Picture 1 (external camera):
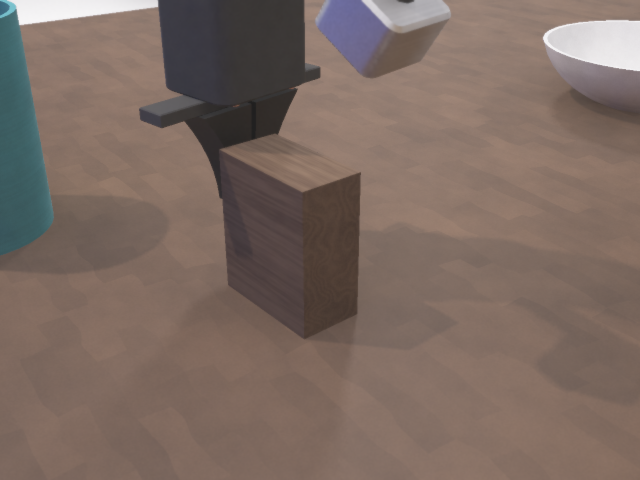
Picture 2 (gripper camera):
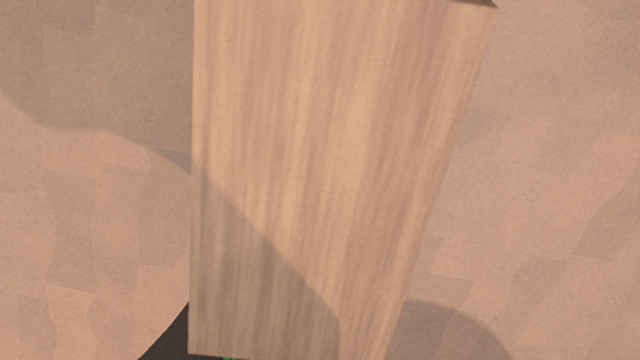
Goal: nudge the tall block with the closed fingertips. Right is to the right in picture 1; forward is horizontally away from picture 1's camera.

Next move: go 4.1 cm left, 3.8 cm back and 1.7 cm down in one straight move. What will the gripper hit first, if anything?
Nothing
